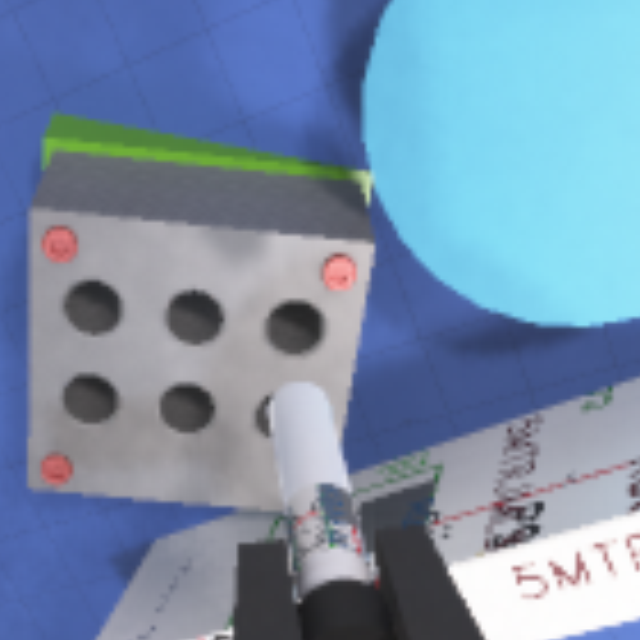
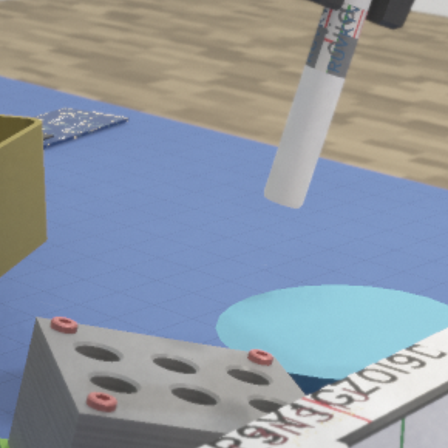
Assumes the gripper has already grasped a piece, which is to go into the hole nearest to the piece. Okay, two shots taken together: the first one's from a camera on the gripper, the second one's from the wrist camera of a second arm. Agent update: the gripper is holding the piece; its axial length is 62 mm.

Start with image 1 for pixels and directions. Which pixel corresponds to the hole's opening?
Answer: (295, 329)
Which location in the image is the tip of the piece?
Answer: (298, 406)
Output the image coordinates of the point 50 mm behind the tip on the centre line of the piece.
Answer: (337, 599)
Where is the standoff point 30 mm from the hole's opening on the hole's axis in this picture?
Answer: (300, 409)
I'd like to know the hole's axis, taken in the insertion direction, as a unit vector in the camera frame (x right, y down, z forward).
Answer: [0.01, -0.59, 0.81]
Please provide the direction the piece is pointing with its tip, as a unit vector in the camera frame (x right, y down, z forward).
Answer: [-0.05, -0.58, 0.82]
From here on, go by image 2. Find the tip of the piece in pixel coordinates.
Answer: (281, 202)
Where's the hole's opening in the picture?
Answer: (249, 375)
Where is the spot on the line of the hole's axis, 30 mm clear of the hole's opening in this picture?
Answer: (283, 254)
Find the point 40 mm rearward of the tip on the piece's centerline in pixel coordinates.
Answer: (338, 30)
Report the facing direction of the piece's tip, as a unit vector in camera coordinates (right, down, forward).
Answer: [-0.32, 0.90, 0.28]
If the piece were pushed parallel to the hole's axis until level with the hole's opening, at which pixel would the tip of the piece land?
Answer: (236, 364)
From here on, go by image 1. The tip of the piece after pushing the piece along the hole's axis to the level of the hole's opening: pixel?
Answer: (291, 298)
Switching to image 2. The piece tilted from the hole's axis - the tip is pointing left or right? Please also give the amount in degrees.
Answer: Left, 2.8°
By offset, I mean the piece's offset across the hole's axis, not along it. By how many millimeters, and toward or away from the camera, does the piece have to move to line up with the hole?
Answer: 5 mm toward the camera.
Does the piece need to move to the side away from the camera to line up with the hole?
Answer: No
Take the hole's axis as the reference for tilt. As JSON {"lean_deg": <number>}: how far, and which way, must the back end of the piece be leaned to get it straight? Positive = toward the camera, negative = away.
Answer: {"lean_deg": 2.6}
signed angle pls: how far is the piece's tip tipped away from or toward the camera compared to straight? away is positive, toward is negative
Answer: -2.6°
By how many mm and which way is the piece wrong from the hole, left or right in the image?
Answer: 3 mm left
